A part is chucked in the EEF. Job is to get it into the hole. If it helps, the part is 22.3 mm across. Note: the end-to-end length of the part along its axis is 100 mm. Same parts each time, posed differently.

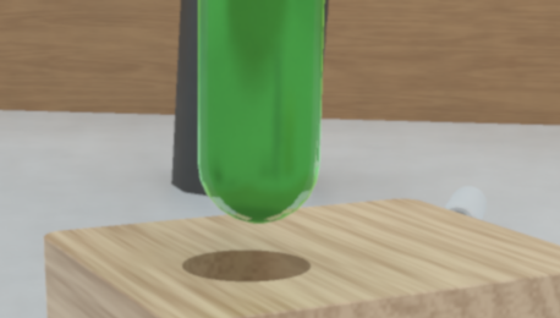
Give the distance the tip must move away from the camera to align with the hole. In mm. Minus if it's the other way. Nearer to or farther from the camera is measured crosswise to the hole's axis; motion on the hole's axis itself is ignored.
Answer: 1.4
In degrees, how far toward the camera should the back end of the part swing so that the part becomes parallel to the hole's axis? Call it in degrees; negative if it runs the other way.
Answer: 0

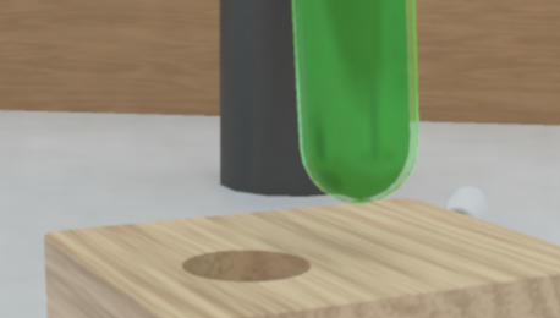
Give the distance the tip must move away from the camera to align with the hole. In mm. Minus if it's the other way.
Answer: -4.8
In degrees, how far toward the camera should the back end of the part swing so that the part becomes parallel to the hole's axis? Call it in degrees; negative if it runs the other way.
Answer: 1

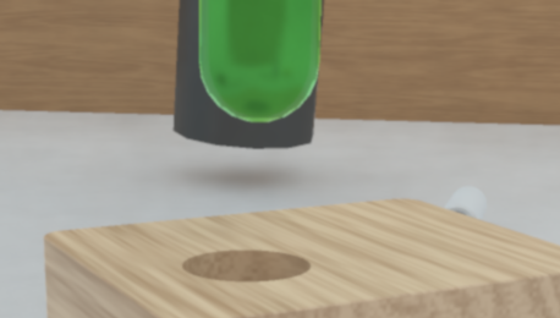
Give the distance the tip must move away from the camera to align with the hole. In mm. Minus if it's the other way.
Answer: -6.2
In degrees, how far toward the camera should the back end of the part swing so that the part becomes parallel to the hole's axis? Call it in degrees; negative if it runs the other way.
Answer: 2

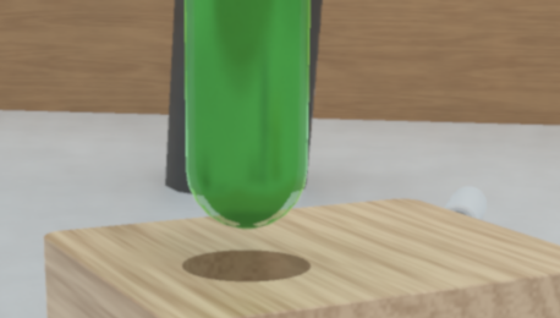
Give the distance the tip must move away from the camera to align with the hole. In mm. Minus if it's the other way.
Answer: 0.0
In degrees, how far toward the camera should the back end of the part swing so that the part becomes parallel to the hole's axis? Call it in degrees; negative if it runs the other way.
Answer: 0

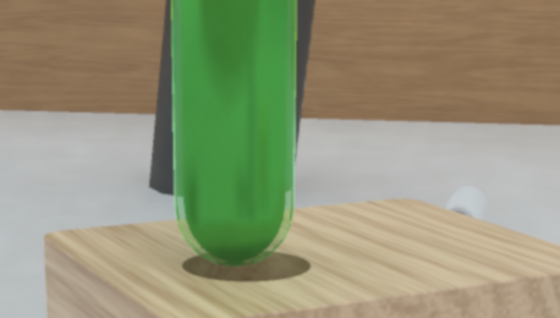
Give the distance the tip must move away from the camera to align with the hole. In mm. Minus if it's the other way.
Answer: -0.4
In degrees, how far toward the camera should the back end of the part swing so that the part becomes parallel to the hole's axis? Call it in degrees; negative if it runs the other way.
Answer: 0

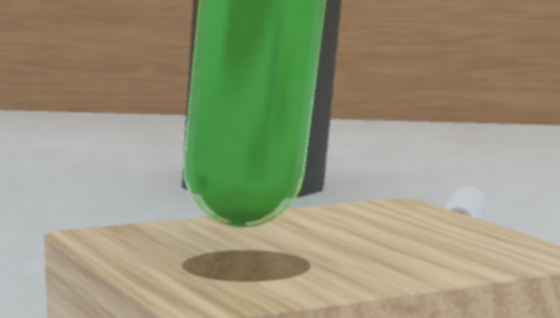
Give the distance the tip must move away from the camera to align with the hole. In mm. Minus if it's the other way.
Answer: -0.6
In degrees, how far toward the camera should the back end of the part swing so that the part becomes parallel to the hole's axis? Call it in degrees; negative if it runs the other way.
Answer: -1

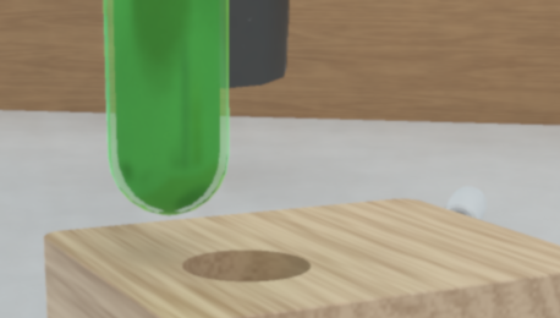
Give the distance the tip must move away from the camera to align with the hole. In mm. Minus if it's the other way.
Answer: -1.6
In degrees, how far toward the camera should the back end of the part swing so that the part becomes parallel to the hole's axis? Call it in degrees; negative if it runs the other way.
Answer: 0
